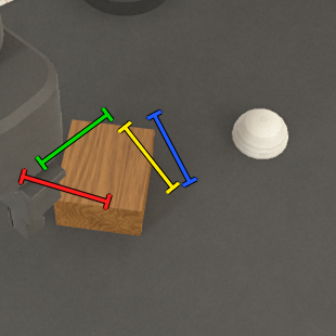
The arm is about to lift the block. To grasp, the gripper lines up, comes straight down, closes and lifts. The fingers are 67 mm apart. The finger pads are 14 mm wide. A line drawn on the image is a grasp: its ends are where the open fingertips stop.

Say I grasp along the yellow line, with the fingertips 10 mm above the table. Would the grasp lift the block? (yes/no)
no
